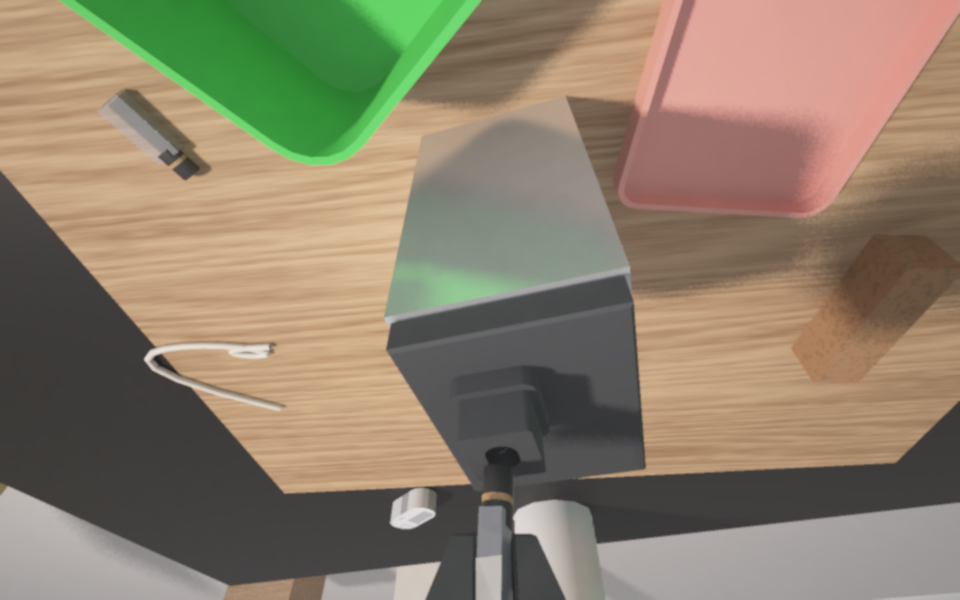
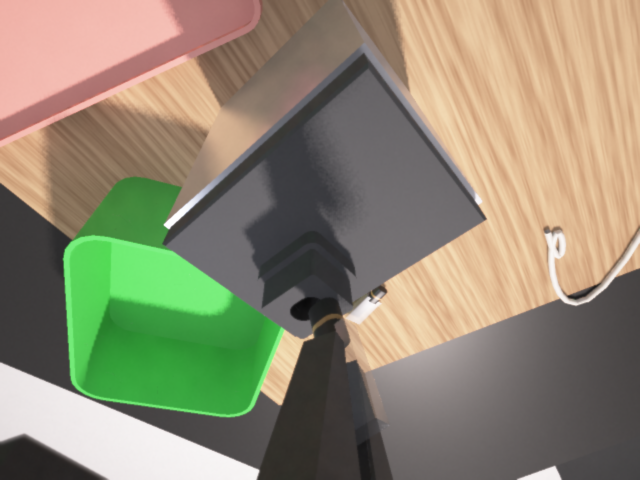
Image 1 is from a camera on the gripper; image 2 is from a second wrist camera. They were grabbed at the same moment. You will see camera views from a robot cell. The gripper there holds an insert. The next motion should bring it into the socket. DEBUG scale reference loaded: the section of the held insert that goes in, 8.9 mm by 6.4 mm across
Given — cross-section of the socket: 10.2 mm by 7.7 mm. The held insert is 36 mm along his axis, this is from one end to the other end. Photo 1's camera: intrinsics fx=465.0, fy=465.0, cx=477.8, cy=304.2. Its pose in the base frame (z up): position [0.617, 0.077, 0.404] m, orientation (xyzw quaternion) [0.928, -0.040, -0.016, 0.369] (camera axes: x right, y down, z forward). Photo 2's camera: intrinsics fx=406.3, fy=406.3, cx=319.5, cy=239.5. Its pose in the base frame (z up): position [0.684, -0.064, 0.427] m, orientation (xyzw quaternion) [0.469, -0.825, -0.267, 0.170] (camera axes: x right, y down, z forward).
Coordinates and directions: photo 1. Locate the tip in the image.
(498,470)
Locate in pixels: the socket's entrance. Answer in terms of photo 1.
(502,457)
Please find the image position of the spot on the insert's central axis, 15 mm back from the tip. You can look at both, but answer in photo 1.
(497,540)
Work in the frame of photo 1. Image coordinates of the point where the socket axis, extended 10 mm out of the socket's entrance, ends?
(504,500)
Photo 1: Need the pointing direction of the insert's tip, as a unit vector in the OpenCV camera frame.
[0.05, -0.79, 0.62]
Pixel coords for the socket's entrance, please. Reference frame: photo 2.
(307,309)
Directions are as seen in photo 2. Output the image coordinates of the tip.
(323,308)
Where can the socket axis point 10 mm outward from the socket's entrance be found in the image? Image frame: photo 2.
(307,338)
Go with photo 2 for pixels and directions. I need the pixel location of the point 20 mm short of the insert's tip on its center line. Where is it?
(340,370)
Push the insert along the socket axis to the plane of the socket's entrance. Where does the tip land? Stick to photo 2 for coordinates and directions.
(323,306)
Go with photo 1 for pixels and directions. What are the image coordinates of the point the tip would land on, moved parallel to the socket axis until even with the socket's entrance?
(498,467)
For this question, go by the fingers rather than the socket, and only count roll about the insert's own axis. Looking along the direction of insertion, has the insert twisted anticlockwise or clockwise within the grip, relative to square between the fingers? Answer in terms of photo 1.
anticlockwise
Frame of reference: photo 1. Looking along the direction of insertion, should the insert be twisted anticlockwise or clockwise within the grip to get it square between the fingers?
clockwise
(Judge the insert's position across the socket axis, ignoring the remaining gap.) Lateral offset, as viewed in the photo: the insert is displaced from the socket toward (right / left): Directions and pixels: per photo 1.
Left
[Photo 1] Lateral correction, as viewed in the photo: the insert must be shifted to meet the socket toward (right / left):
Right
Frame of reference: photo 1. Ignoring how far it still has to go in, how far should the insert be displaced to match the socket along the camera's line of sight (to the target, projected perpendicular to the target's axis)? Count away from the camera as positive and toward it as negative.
-4.4 mm
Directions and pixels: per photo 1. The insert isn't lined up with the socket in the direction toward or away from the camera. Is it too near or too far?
Too far
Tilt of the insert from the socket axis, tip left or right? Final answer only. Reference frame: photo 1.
Right
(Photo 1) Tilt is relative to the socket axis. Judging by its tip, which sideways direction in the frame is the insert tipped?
Right
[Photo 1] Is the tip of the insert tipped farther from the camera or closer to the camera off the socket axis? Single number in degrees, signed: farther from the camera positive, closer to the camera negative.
-8.5
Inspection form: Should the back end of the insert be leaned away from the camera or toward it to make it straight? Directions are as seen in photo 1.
The back end should be leaned 8.5° toward the camera.
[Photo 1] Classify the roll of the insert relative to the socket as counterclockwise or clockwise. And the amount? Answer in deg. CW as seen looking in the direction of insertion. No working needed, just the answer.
0.1° counterclockwise
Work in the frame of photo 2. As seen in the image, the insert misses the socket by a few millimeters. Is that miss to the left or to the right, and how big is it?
To the right, 4.4 mm
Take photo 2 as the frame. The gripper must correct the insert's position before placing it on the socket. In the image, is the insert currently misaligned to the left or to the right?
To the right
